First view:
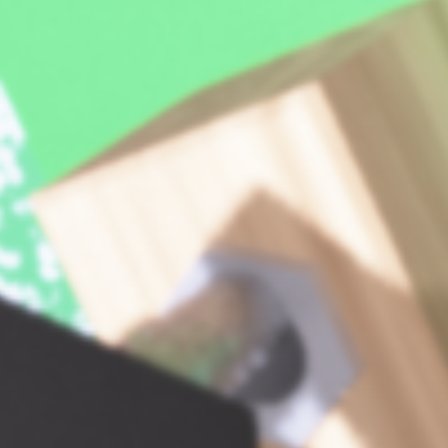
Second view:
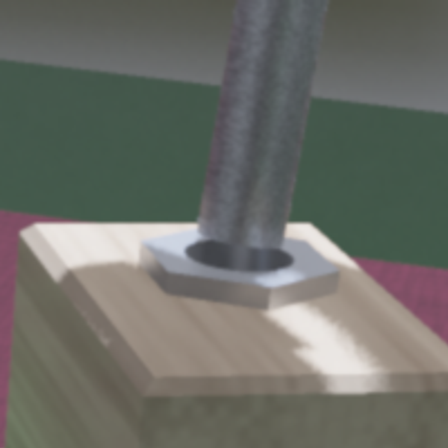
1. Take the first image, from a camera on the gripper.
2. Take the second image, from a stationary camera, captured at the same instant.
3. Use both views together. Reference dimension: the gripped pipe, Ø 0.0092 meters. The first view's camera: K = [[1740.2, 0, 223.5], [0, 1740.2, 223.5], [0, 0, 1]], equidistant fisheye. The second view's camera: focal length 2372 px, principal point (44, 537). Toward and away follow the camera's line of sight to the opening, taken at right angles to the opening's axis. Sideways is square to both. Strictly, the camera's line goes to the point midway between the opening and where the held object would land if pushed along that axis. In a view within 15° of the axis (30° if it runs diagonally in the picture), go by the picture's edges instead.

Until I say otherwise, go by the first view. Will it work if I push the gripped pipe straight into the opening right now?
Not yet. Swing the gripped pipe's rear end 2.2° toward the bottom of the picture and 7.4° away from the viewer, pivoting on its tip. Shift the gripped pipe 3 mm toward the bottom of the picture and 2 mm away from the viewer. Then push it straight in.
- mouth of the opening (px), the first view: (250, 351)
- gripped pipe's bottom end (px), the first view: (240, 318)
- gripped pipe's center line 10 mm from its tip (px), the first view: (197, 352)
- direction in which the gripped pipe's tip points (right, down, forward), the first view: [0.38, -0.25, 0.89]
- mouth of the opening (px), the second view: (239, 255)
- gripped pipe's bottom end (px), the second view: (239, 238)
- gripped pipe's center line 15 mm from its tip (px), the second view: (265, 95)
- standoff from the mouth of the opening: 1 mm
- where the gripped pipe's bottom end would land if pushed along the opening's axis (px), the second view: (239, 245)
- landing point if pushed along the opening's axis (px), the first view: (244, 314)
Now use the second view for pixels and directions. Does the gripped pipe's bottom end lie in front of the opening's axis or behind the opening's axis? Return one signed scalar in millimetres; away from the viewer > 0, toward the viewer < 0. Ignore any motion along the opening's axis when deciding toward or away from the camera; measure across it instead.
+4
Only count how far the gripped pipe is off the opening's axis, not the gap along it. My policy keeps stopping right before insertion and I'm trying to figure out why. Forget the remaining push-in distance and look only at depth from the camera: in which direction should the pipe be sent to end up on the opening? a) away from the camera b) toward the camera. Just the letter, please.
b
